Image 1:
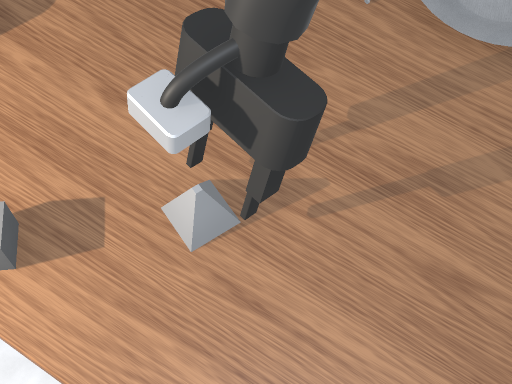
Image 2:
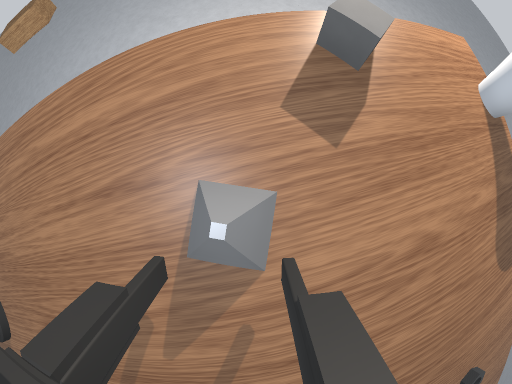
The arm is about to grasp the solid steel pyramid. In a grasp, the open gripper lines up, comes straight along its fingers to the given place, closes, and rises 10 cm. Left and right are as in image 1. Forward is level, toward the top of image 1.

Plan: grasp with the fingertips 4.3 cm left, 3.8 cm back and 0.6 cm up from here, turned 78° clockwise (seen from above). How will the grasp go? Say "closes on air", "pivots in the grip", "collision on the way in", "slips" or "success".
collision on the way in
